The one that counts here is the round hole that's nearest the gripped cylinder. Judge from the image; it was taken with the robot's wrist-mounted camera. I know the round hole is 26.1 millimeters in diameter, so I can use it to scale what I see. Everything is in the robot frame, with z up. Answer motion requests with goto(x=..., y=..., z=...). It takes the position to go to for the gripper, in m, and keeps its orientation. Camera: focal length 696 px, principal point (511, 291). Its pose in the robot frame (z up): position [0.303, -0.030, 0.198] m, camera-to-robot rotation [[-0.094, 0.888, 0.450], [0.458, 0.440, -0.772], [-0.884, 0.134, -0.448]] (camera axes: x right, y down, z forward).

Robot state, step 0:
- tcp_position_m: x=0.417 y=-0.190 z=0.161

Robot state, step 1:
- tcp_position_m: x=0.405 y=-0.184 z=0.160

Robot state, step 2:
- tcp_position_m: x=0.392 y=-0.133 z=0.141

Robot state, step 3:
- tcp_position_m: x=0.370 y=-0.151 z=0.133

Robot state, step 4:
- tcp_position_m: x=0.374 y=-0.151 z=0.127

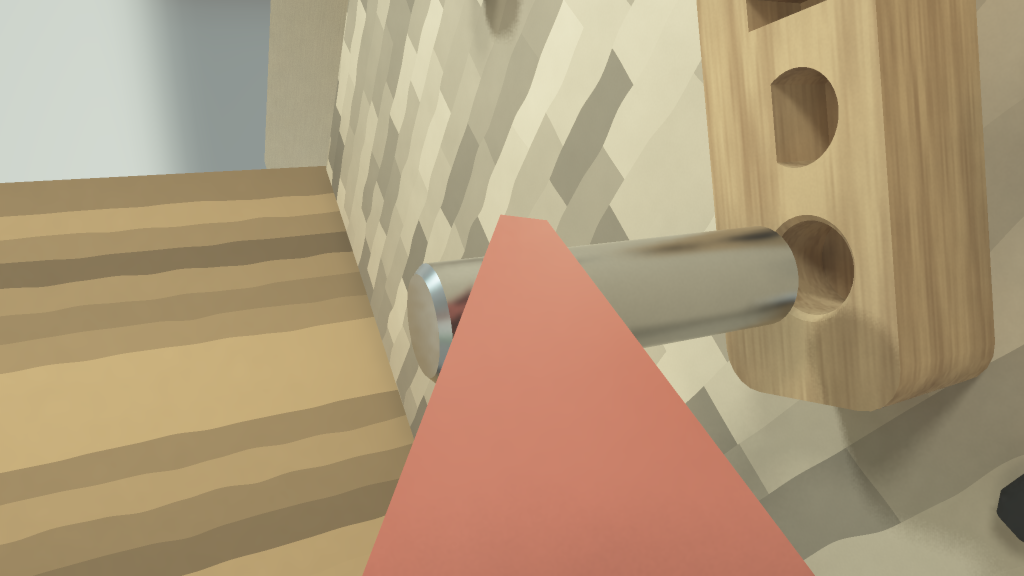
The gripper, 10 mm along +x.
goto(x=0.384, y=-0.151, z=0.127)
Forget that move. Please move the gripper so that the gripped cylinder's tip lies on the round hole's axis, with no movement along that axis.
goto(x=0.376, y=-0.154, z=0.127)
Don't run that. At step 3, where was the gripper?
x=0.370 y=-0.151 z=0.133
